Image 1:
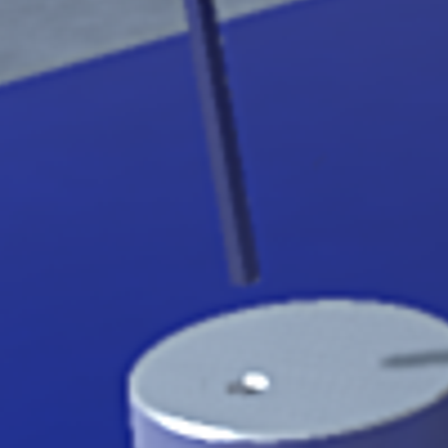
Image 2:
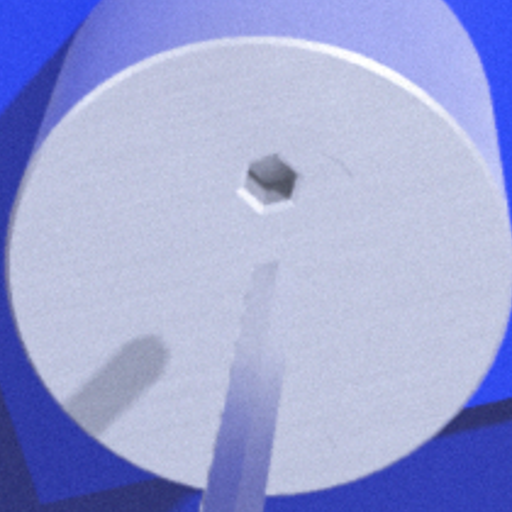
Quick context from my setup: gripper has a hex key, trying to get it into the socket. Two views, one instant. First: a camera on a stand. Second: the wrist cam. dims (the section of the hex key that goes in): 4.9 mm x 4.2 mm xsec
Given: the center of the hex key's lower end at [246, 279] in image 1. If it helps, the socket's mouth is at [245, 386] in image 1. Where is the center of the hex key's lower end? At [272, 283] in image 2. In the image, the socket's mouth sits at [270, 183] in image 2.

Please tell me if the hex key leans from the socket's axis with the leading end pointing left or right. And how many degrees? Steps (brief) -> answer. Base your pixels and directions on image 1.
Leading end at [246, 279]
30 mm back along its center line: [214, 93]
If it were straight, that would be at [227, 84]
The difference has a component of 14.0 px left
At about 6.96 px/mm, that's 14.0 / 6.96 = 2.0 mm
Its tail end leans asin(2.0 / 30) = 4° that way, so its leading end points right
So: right, 4°
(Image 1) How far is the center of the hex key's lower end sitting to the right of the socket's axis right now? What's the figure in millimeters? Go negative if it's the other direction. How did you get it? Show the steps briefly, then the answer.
Leading end at [246, 279], socket at [245, 386]
Gap along the axis ≈ 15.7 mm
Pushed straight in, it lands at [255, 379]
Its miss has a component of 10.2 px right
Scale that way ≈ 6.81 px/mm
Offset = 10.2 / 6.81 = 1.5 mm
So: 1.5
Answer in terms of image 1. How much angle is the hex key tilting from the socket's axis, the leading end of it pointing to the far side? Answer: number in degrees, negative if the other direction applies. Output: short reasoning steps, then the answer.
If it were straight, the hex key would be seen about 69° from end-on
It's seen about 63° from end-on
Its tail end leans 69 - 63 = 6° to the near side, so its leading end points to the far side
So: 6
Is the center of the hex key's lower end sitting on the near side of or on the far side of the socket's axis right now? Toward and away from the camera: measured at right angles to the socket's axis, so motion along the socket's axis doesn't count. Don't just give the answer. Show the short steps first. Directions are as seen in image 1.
Image 1: leading end at [246, 279], socket at [245, 386]
Image 2: leading end at [272, 283], socket at [270, 183]
Let g be the gap along the axis, d the offset away from image 1's camera, and s the offset to the right in image 1
s ≈ 1.5 mm
In image 1 it looks 15.4 mm out along the axis: 0.92 g + 0.39 d = 15.4
In image 2 it looks 1.1 mm across the axis (right is positive): 0.8 d - 0.6 s = 1.1
Solving: g = 15.7 mm, d = 2.5 mm
So: far side
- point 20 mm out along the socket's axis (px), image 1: [233, 258]
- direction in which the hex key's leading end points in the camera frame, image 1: [0.13, 0.93, 0.34]
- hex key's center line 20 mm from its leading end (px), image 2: [256, 369]
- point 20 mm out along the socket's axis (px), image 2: [261, 277]
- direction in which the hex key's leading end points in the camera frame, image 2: [0.01, -0.20, 0.98]
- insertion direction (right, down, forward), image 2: [-0.01, -0.31, 0.95]
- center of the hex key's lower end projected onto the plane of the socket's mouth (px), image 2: [278, 209]
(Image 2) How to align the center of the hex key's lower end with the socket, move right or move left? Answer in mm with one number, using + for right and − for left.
-1.1
